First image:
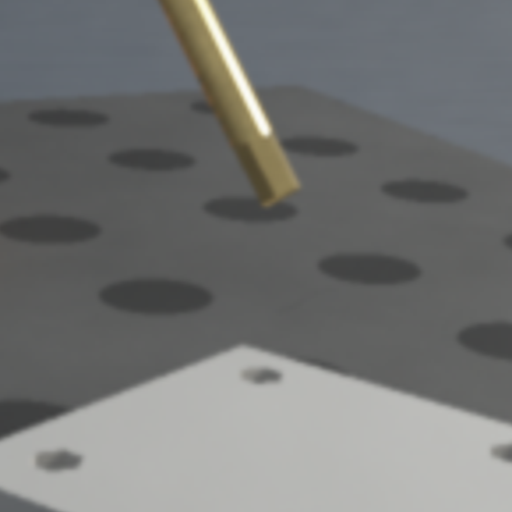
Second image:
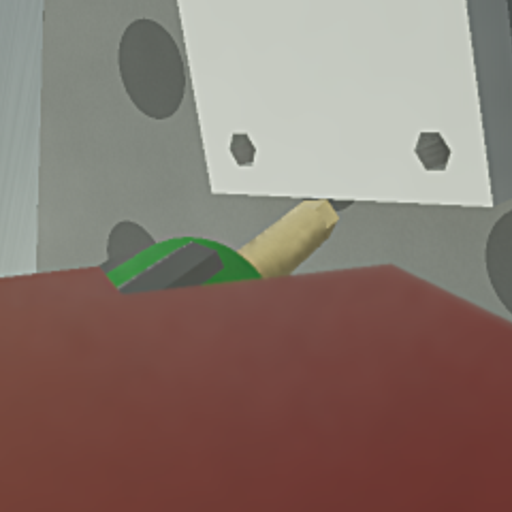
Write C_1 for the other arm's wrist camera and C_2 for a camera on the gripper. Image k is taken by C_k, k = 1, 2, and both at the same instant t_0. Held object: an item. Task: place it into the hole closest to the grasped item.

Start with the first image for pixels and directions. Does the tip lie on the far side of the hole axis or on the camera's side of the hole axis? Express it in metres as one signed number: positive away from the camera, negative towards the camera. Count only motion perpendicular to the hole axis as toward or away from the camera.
0.0030

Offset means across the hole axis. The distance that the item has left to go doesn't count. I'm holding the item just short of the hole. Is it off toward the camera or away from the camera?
It's off away from the camera.

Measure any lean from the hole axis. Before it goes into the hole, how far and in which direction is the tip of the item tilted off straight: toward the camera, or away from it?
17° toward the camera

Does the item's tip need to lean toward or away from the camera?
It needs to lean away from the camera.

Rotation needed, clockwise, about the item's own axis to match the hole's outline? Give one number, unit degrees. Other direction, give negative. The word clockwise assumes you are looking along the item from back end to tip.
-3

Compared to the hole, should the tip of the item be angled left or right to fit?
Left.

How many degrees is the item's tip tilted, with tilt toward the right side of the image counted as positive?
29°

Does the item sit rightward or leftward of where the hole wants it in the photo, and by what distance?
Rightward, 2.1 mm

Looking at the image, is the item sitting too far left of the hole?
No

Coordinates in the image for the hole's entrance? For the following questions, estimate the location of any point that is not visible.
x=260, y=375

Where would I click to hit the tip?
x=282, y=198

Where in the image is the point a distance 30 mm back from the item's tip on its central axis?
x=195, y=24

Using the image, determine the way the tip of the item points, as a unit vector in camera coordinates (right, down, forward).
[0.44, 0.89, 0.09]

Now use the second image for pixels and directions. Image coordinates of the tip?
x=317, y=218

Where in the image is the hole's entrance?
x=432, y=151

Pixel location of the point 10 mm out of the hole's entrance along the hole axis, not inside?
x=392, y=166

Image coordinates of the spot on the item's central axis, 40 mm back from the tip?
x=255, y=269

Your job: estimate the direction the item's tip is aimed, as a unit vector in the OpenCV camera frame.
[0.41, -0.21, 0.89]

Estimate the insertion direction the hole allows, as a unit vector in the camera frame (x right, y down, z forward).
[0.82, -0.30, 0.49]

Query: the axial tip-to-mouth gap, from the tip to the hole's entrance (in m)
0.0285 m

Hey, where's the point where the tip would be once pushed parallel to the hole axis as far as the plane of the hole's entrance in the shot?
x=435, y=172

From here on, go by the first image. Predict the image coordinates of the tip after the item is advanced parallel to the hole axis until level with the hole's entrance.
x=273, y=369
